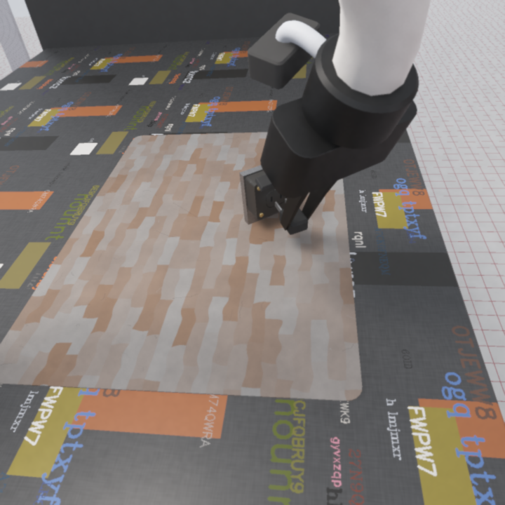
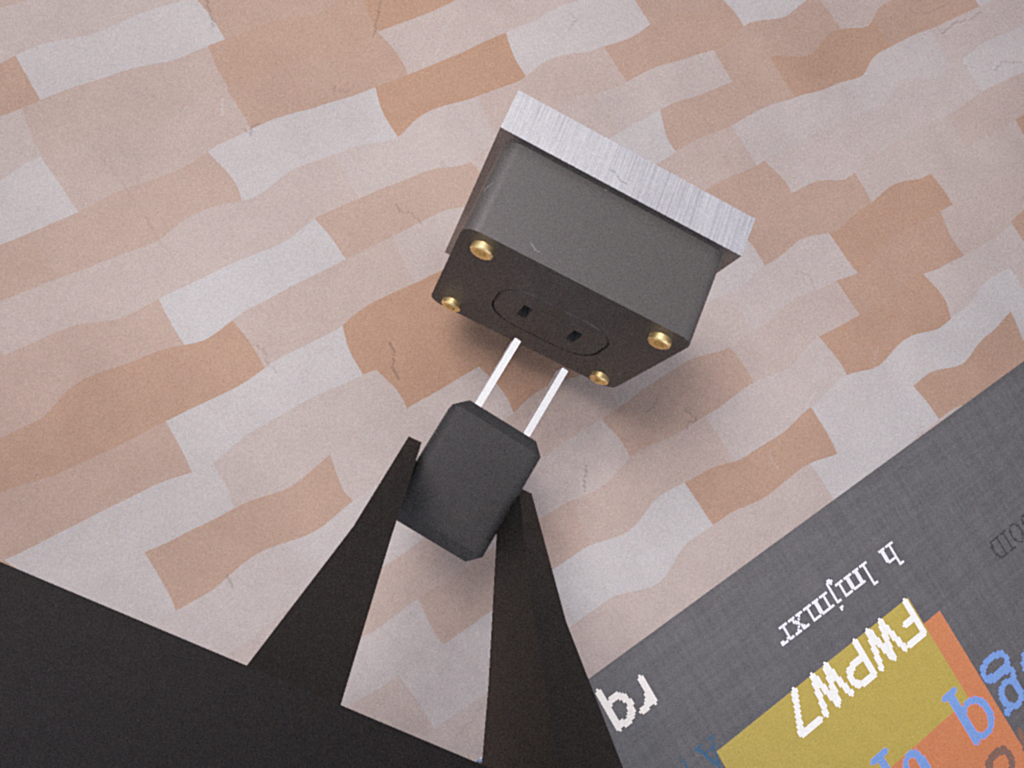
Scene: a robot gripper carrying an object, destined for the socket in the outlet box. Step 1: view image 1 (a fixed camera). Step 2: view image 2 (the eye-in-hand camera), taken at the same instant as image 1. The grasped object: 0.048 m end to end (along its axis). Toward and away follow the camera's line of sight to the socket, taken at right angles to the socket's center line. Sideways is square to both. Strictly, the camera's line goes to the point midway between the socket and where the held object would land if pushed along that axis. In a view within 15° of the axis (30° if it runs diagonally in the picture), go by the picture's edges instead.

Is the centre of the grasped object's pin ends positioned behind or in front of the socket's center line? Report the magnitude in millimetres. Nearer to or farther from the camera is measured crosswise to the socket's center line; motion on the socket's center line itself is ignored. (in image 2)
3.3 mm behind

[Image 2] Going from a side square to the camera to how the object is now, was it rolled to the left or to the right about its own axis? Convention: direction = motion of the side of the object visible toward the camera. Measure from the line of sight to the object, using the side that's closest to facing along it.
right

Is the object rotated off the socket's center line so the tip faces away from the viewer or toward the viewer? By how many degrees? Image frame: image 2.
6 degrees toward

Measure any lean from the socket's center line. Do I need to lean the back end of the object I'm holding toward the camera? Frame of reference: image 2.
Yes.

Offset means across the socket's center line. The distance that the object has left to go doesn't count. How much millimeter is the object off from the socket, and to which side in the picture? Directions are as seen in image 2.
0.8 mm to the right
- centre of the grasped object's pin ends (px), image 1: (280, 202)
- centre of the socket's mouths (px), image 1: (276, 197)
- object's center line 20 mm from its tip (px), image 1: (288, 212)
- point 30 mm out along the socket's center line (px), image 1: (290, 209)
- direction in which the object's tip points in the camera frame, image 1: [-0.39, -0.66, 0.64]
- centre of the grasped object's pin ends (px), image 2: (539, 355)
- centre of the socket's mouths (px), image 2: (549, 324)
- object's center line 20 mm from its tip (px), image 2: (495, 429)
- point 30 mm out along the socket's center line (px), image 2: (497, 441)
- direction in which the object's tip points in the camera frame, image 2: [0.51, -0.84, 0.19]
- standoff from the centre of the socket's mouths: 6.7 mm
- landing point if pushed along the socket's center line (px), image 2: (550, 330)
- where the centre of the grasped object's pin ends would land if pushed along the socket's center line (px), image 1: (277, 199)

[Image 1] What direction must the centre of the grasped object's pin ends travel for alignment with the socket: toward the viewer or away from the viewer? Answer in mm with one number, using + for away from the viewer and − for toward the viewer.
-3.3

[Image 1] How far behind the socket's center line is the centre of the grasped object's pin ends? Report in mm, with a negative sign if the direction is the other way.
+3.3
